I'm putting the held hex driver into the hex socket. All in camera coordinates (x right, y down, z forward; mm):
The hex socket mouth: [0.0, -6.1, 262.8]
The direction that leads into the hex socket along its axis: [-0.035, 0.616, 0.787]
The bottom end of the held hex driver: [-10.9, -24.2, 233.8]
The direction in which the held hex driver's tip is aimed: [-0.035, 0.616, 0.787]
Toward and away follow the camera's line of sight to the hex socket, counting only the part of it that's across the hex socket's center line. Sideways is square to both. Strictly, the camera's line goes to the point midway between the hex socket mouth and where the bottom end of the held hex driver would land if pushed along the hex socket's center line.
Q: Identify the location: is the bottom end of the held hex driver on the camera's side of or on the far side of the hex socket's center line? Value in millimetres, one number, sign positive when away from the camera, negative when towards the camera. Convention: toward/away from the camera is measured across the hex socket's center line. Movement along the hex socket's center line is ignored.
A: -3.7

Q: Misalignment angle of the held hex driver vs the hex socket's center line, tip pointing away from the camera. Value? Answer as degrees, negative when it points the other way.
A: 0

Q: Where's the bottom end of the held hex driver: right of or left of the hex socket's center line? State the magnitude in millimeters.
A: 12.1 mm left
